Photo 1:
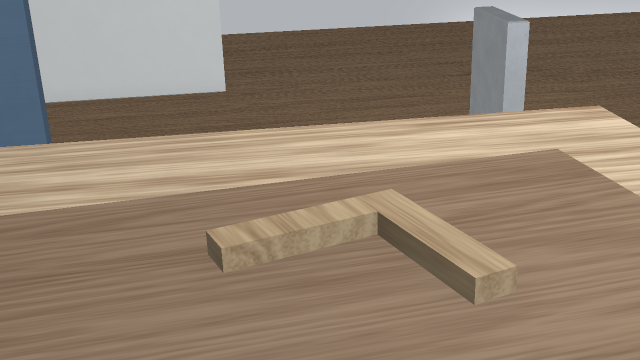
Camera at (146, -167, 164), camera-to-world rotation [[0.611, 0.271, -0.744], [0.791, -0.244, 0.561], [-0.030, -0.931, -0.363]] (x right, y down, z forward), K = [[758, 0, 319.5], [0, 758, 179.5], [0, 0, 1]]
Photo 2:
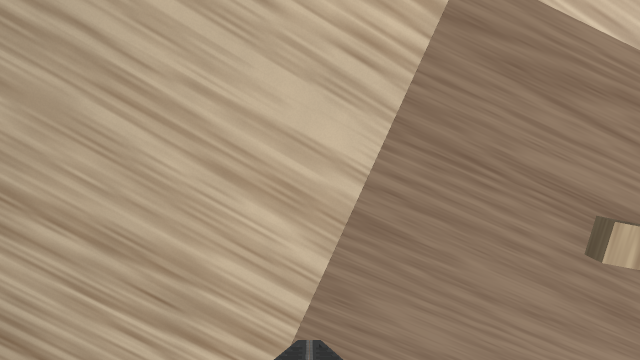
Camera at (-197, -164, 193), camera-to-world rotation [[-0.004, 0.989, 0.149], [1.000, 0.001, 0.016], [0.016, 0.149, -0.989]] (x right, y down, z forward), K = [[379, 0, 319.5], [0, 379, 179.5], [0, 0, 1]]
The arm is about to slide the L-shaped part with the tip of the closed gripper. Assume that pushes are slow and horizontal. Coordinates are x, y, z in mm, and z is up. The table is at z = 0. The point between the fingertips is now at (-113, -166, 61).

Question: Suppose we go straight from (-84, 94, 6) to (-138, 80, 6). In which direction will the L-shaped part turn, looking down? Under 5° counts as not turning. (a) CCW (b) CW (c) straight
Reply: a

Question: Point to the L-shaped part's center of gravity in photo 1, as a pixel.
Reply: (366, 236)
